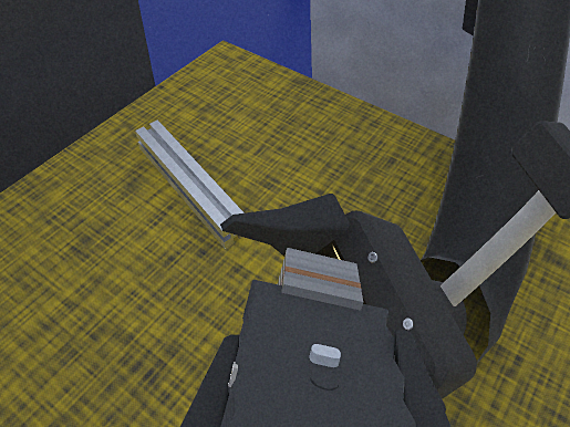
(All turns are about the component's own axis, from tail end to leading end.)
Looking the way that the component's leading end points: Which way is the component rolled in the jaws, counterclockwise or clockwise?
Clockwise
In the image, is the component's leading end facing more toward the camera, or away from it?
Away
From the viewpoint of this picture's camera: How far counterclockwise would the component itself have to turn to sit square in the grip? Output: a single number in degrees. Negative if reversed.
16
